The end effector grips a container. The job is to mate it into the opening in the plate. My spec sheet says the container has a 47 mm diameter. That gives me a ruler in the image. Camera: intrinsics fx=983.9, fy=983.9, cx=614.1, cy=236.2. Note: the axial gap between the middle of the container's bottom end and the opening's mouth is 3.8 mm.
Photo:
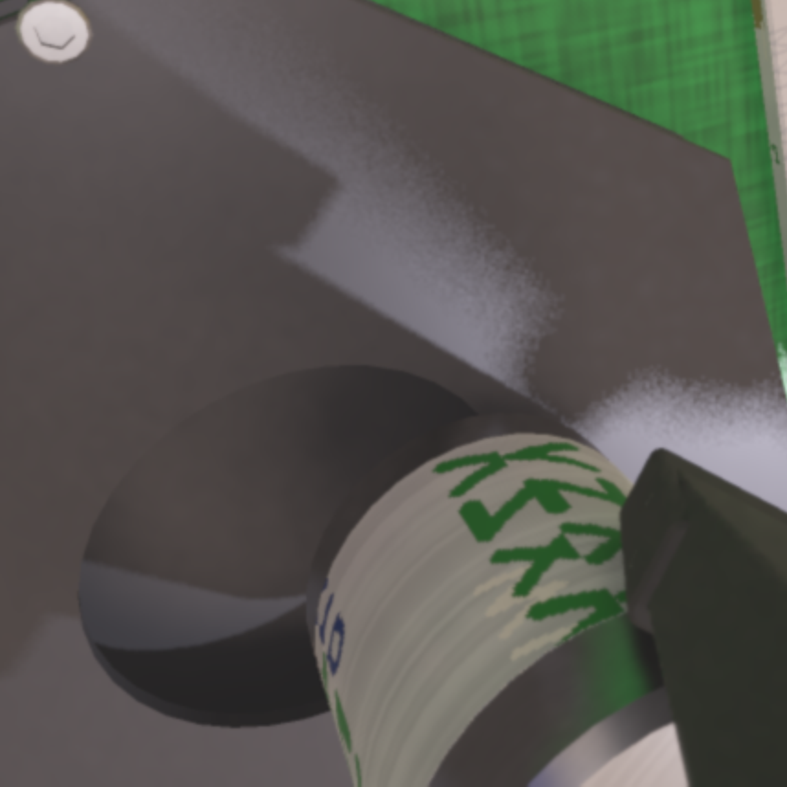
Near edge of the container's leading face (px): (421, 441)
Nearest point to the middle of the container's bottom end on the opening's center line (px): (323, 571)
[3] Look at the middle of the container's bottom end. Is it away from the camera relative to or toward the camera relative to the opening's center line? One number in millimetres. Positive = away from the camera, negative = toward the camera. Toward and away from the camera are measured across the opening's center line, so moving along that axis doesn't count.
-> 11.8
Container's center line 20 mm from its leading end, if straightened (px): (530, 659)
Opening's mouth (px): (316, 554)
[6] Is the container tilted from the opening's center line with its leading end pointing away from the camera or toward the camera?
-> Away
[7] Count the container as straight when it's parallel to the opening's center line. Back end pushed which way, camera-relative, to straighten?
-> Away from the camera.
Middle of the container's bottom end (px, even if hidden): (474, 562)
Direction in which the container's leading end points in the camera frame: [-0.45, -0.24, 0.86]
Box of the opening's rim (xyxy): [78, 365, 510, 727]
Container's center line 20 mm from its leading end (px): (526, 646)
